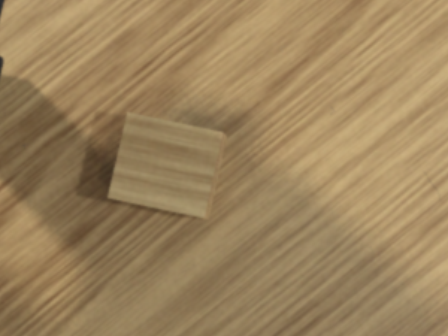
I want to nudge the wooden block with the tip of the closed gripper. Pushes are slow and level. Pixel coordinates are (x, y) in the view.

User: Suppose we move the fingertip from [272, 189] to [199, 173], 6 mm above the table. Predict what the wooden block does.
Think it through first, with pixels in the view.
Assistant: In the view, it goes mostly left.
The center of mass is at [168, 166].
The push's line passes through the center of mass.
Pushing left, through the center of mass, slides it with almost no turn.
Answer: It slides along with almost no turn.
